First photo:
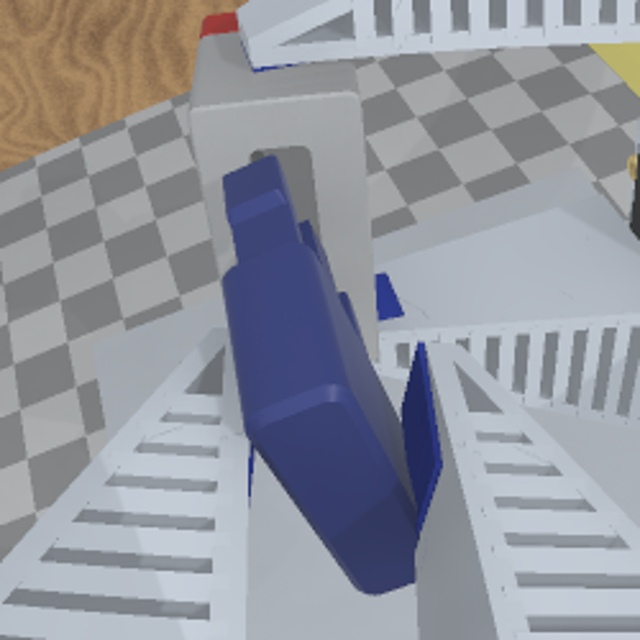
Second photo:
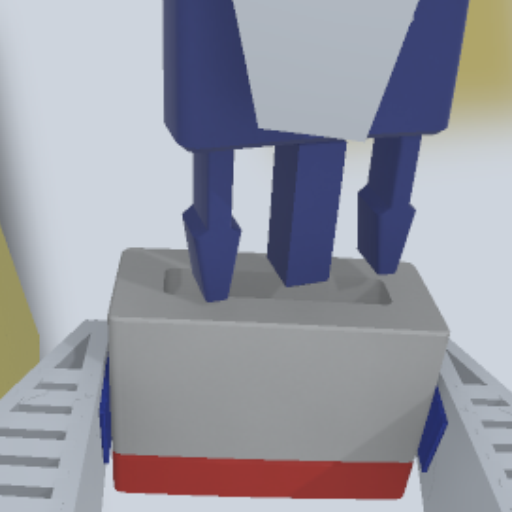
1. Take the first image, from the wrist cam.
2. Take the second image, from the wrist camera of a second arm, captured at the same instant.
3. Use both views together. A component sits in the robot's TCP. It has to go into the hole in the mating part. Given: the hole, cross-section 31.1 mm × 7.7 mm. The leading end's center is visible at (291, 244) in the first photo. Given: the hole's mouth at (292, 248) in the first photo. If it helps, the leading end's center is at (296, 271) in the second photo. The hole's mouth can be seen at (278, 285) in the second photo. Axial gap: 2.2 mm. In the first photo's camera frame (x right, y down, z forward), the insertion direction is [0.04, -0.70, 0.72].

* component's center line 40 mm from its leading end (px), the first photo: (350, 486)
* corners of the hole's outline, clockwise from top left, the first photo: (247, 150), (310, 144), (331, 333), (277, 338)
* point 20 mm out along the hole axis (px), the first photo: (294, 350)
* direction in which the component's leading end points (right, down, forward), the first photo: [-0.10, -0.70, 0.70]
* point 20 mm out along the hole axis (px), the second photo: (293, 144)
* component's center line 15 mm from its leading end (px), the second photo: (307, 172)
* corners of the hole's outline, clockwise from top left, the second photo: (165, 267), (382, 278), (394, 305), (162, 294)
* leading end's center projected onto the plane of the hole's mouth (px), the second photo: (294, 286)
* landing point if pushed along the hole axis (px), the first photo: (290, 234)
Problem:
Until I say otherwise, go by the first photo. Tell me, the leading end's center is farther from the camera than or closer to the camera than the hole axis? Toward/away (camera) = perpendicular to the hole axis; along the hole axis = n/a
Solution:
closer
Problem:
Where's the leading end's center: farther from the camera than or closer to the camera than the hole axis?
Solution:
closer
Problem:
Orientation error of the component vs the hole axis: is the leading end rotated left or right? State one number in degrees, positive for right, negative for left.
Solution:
-8
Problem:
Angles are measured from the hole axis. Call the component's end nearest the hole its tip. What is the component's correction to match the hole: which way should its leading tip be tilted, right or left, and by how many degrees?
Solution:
Right, 8 degrees
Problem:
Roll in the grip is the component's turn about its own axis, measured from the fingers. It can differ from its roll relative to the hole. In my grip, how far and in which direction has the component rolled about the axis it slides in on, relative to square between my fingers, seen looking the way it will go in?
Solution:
28° counterclockwise
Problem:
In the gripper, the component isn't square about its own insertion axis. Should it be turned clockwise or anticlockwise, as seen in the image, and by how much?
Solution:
clockwise, 28°
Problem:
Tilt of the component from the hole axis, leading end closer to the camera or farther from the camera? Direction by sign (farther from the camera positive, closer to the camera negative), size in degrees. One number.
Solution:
-1
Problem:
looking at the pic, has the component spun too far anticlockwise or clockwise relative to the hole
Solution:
anticlockwise
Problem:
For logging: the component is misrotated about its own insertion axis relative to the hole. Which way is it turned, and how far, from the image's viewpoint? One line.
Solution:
counterclockwise 16 degrees
